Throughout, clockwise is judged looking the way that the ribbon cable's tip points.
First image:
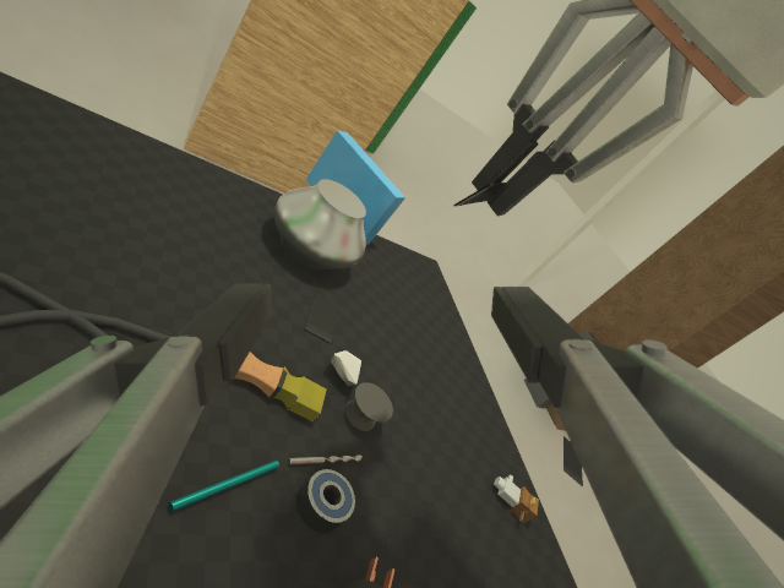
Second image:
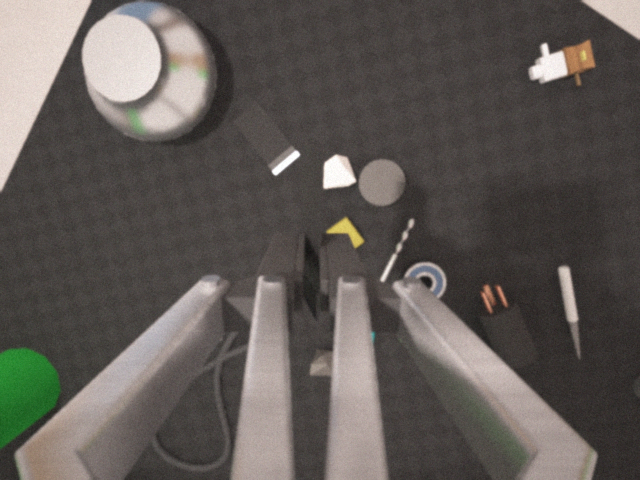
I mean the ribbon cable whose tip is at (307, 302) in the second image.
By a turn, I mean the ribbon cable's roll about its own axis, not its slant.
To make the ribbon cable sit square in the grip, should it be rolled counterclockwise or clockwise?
Clockwise
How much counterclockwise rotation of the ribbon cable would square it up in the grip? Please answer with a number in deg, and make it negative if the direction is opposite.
-15
